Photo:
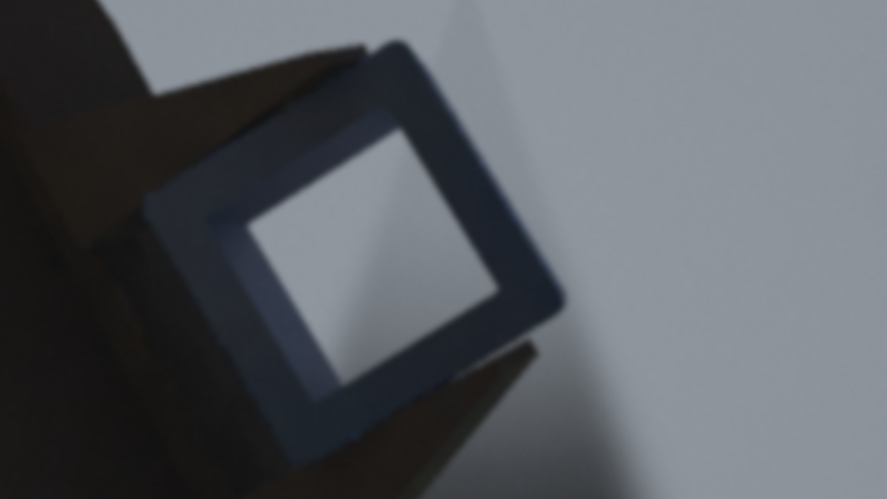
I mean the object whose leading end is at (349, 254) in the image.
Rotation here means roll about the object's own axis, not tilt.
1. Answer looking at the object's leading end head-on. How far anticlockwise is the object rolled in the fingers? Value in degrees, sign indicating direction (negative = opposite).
2.1
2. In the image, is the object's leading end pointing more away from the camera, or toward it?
toward
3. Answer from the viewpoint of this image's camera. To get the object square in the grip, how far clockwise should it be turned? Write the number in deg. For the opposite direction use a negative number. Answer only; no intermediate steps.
2.1
